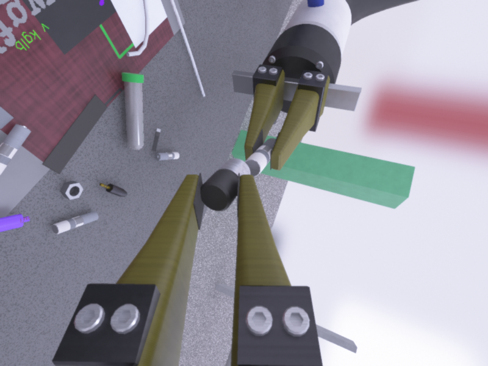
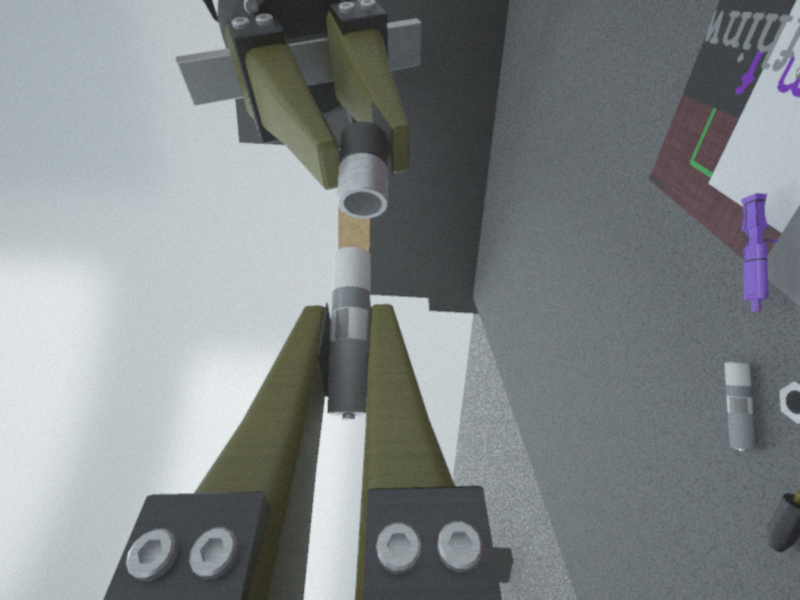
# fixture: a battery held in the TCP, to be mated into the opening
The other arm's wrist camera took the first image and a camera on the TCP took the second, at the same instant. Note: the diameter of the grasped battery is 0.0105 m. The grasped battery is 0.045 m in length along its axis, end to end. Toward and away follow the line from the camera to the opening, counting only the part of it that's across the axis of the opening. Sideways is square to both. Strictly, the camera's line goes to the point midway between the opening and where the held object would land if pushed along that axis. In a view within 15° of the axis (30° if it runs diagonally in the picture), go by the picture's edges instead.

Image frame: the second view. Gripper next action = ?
Tilt the battery's back end 4° closer to the camera, pivoting on its tip. Move the battery 2.7 mm right and 4.5 mm closer to the camera. Then slide it straight in.

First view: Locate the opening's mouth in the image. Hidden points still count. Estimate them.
(236, 171)

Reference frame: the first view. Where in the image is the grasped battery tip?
(251, 168)

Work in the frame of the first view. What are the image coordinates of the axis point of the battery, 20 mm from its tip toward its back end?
(262, 156)

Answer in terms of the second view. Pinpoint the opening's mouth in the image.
(362, 204)

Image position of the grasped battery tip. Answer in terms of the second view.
(352, 254)

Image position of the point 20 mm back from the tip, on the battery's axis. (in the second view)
(350, 321)

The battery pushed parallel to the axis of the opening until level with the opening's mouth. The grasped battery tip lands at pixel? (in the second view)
(353, 213)

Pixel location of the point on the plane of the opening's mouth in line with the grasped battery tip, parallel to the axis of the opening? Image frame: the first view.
(242, 180)
